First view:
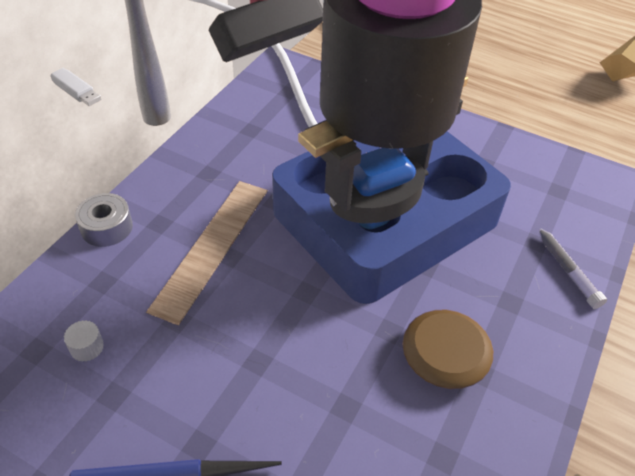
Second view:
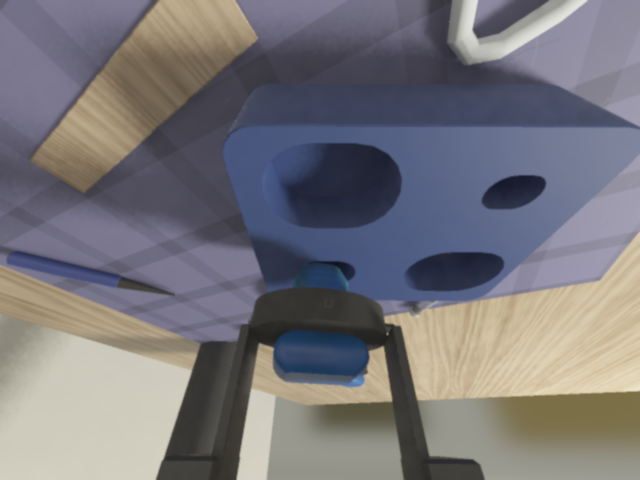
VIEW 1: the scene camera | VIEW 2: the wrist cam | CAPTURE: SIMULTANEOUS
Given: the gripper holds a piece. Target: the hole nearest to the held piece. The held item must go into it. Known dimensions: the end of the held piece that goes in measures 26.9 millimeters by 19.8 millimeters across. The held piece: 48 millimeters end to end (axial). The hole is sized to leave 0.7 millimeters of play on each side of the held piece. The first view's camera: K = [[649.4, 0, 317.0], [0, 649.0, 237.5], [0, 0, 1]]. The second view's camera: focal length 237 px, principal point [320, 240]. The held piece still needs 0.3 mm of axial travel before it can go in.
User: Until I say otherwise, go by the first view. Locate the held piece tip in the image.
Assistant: [373, 218]
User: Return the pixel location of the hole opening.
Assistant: [379, 217]
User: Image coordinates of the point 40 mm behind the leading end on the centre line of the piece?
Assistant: [379, 171]
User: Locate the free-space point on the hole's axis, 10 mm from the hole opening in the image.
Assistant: [380, 206]
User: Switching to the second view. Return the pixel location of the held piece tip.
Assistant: [320, 272]
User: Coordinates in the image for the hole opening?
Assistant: [327, 273]
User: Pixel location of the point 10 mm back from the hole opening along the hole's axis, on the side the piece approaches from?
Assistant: [328, 290]
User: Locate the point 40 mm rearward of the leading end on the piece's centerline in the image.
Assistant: [318, 356]
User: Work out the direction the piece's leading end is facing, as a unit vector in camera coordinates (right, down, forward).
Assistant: [0.02, -0.76, 0.65]
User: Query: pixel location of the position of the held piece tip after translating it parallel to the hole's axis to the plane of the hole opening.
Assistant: [320, 271]
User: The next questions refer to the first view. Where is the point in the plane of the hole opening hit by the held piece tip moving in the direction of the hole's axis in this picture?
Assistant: [373, 218]
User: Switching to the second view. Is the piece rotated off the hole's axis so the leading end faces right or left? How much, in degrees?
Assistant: right, 1 degree
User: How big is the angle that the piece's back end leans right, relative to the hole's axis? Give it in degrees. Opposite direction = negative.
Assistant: -1
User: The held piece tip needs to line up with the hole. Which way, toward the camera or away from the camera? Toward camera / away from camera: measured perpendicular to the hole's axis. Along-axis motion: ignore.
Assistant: away
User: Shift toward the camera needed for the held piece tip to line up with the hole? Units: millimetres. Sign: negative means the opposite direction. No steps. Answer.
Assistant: -1.3
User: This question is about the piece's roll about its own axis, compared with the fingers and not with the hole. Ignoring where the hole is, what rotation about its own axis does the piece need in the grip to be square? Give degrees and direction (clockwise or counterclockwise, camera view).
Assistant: 10° counterclockwise
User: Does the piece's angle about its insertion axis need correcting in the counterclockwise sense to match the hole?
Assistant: Yes.
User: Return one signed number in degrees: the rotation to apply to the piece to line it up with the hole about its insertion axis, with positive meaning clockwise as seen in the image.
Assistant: -10
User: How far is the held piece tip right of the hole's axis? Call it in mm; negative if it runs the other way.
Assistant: -3.7
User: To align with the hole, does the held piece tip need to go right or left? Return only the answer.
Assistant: right
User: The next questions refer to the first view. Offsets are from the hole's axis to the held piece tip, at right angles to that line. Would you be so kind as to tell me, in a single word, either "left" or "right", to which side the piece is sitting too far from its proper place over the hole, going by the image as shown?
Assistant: left
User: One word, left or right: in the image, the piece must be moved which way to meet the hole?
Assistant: right
